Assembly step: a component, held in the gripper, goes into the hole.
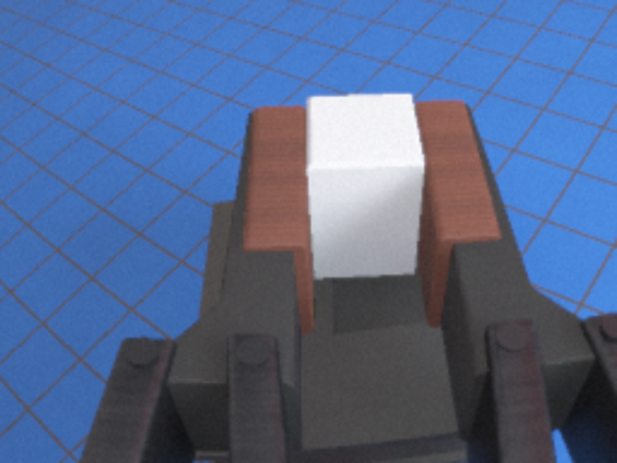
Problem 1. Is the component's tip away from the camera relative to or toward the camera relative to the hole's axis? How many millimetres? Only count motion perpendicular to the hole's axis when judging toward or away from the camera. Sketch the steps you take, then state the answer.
Lower end at (361, 241), hole at (383, 285)
Gap along the axis ≈ 6.1 mm
Pushed straight in, it lands at (366, 259)
Its miss has a component of 29.6 px away from the camera
Scale that way ≈ 3.72 px/mm
Offset = 29.6 / 3.72 = 8.0 mm
Answer: 8.0 mm away
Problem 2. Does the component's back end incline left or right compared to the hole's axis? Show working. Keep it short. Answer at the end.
Lower end at (361, 241)
30 mm back along its center line: (362, 130)
If it were straight, that would be at (332, 134)
The difference has a component of 30.3 px right
At about 5.61 px/mm, that's 30.3 / 5.61 = 5.4 mm
Its back end leans asin(5.4 / 30) = 10° that way, so its lower end points left
Answer: Right
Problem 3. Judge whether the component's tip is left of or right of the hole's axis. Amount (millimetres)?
2.0 mm left
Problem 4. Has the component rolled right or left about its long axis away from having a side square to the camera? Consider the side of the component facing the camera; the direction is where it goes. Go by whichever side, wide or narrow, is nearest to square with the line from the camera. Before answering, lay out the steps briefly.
Across its lower end, its midline runs from (317, 243) to (405, 239)
Square to the camera, that would run from (317, 241) to (405, 241)
So it's rolled about 4° right
Answer: Right
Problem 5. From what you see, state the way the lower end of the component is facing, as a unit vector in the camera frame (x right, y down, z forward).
[0.01, 0.80, 0.60]
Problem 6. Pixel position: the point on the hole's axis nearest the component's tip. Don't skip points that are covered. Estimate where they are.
(378, 267)
